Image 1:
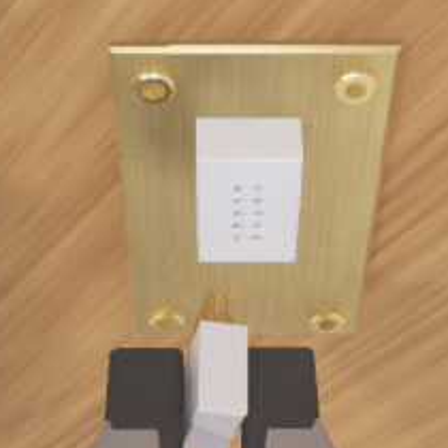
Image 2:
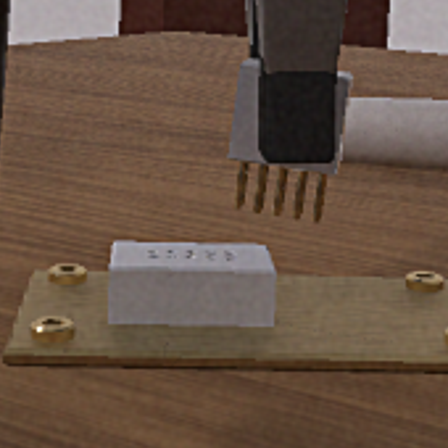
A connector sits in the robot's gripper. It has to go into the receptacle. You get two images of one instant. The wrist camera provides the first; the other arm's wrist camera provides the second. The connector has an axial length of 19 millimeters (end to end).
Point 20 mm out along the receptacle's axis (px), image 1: (251, 341)
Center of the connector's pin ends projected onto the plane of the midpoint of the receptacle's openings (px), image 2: (275, 265)
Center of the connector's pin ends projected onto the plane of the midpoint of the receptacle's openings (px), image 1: (213, 263)
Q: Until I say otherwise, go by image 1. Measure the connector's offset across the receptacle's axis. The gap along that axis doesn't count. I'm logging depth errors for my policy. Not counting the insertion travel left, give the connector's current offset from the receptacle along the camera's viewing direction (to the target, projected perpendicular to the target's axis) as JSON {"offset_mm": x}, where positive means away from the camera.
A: {"offset_mm": 10.6}
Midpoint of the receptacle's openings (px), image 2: (191, 254)
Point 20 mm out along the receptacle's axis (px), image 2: (196, 104)
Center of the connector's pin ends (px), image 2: (277, 213)
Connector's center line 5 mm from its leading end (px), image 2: (282, 175)
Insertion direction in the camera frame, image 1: [0.00, -0.71, 0.70]
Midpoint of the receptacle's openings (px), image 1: (248, 214)
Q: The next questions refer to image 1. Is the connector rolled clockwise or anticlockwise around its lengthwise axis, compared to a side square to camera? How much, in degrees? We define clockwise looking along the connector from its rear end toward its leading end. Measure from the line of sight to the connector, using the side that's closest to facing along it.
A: Clockwise, 11 deg
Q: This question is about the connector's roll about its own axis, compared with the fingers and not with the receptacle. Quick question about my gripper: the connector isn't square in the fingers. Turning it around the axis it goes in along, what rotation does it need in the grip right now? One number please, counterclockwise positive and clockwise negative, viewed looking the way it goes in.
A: 12°
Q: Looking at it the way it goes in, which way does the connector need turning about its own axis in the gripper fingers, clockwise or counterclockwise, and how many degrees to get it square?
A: 12° counterclockwise
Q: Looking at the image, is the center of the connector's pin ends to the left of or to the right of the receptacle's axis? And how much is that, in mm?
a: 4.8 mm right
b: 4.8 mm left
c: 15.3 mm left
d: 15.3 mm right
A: b
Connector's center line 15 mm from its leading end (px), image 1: (211, 407)
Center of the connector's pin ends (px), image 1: (213, 304)
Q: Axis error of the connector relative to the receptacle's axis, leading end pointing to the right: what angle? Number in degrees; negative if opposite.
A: 1
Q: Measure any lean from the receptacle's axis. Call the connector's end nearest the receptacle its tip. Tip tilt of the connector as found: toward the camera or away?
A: As found, the tip is tilted 5° toward the camera.
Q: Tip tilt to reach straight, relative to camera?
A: 5° away from the camera.
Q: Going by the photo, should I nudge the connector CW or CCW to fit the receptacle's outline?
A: Nudge it 12° CCW.
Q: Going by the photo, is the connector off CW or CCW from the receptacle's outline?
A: It's off 12° CW.
